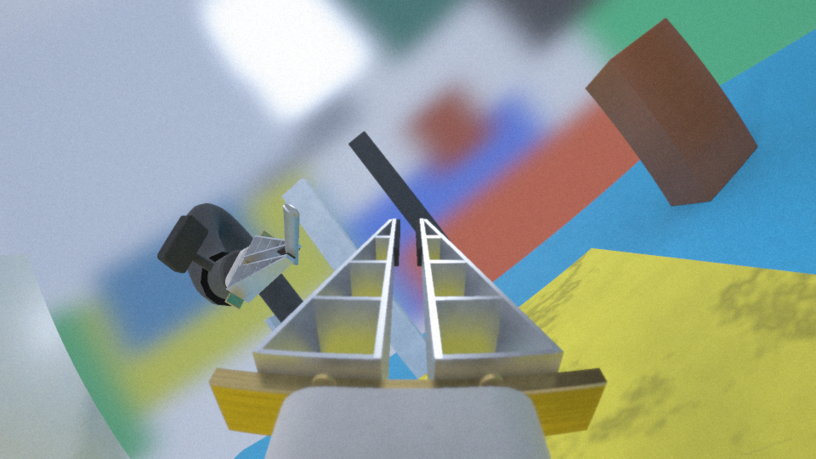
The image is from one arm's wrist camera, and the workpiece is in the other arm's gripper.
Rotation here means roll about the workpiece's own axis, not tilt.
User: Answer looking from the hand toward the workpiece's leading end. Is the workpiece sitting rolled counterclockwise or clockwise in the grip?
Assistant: counterclockwise
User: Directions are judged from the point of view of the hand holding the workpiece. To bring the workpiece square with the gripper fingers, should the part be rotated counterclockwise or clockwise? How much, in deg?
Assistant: clockwise, 14 deg
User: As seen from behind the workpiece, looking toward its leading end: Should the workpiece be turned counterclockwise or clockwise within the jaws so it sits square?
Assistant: clockwise
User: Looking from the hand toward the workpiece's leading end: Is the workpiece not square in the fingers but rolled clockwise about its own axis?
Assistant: no
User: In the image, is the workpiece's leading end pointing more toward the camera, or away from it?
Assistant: toward
